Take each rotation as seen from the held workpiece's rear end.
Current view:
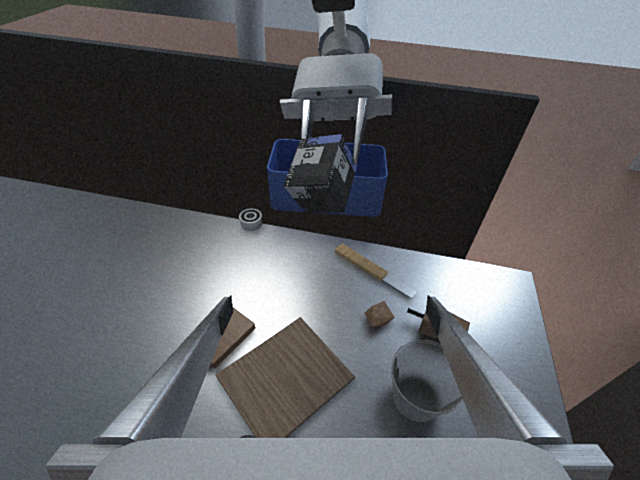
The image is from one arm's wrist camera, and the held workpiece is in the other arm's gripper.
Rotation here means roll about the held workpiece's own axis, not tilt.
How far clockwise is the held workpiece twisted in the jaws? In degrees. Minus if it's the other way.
15.3
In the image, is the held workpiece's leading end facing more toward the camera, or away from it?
Toward
